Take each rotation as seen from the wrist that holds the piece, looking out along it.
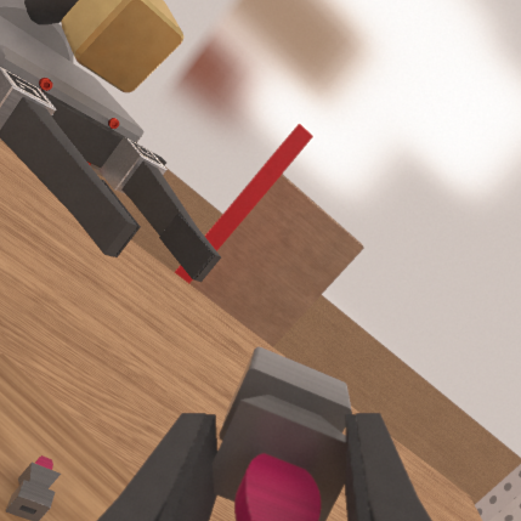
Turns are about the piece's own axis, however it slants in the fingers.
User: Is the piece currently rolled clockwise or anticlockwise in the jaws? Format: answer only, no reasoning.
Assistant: clockwise
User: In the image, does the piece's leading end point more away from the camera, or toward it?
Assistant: away
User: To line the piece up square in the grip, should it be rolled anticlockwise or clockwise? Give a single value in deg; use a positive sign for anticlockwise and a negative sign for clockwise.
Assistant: +24
